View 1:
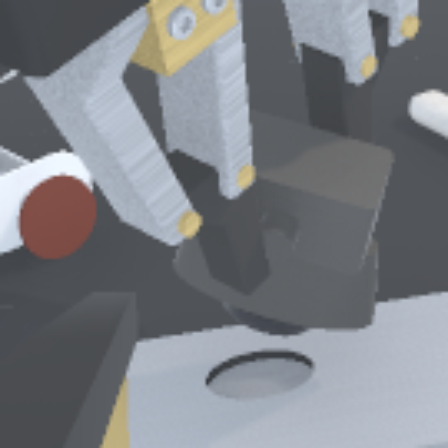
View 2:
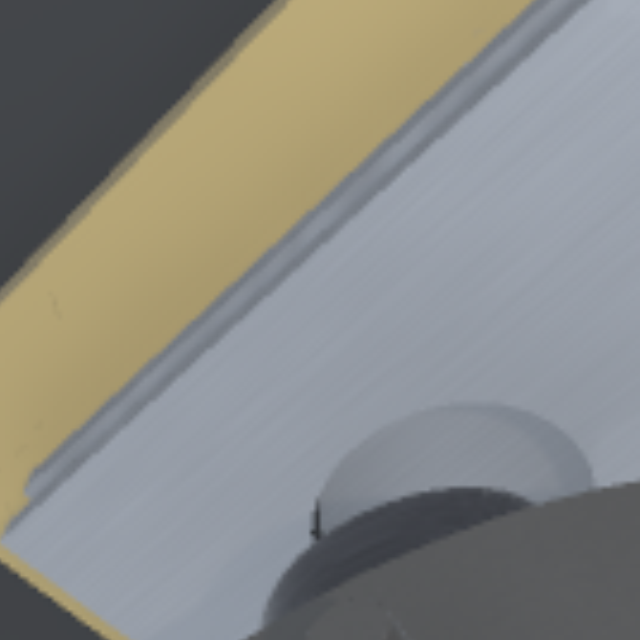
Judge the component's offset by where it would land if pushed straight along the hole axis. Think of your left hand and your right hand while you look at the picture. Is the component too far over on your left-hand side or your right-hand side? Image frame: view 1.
It's too far over on the right-hand side.
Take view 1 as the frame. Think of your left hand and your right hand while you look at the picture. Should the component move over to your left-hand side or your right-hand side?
It should move over to the left-hand side.
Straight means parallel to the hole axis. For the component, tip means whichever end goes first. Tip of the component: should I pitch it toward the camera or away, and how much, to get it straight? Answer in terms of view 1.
Toward, 16°
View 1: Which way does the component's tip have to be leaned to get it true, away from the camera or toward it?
Toward
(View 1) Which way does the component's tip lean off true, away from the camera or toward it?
Away
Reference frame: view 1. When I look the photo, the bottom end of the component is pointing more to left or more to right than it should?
left
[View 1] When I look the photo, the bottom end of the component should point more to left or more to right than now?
right
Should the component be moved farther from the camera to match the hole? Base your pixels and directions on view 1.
No
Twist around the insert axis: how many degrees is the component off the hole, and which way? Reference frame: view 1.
22°, clockwise
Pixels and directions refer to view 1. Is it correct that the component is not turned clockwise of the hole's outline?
No
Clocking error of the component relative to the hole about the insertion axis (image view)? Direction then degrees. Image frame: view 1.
CW 22 deg
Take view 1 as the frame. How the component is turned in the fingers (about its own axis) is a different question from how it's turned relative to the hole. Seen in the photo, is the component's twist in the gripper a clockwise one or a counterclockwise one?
It's a counterclockwise twist.
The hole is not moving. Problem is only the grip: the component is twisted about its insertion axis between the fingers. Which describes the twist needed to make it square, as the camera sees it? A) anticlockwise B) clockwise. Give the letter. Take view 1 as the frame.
B
